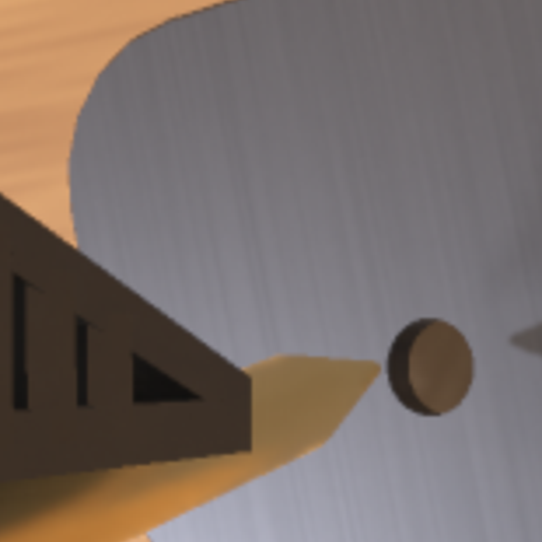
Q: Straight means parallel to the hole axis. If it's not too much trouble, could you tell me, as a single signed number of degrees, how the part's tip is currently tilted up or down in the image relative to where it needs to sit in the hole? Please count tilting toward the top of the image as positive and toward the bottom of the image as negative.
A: +13°
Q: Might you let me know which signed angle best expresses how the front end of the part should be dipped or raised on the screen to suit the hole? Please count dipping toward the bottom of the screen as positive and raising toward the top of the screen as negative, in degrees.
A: +13°
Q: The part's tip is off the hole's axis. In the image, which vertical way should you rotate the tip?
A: Down
